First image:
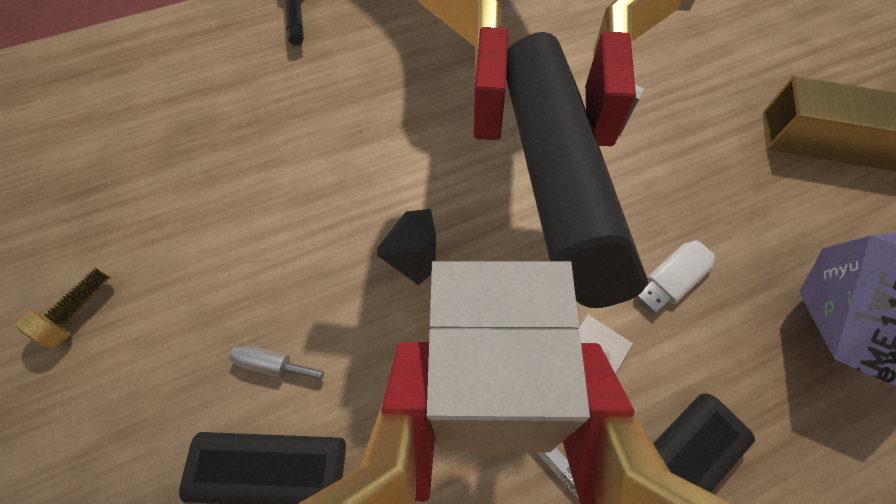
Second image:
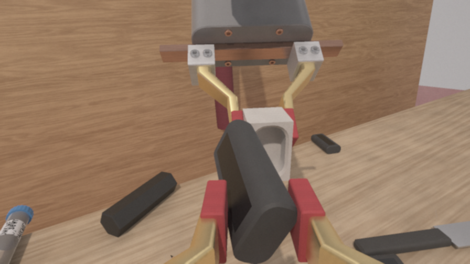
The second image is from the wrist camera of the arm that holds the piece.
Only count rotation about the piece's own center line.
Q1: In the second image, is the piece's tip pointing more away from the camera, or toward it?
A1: away
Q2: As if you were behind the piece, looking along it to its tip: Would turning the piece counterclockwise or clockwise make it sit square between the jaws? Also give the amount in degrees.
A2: counterclockwise, 28 degrees
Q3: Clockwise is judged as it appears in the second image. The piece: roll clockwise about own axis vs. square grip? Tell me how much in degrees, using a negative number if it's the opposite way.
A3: +28
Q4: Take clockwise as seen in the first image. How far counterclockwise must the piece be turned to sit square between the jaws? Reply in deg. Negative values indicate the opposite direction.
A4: -28
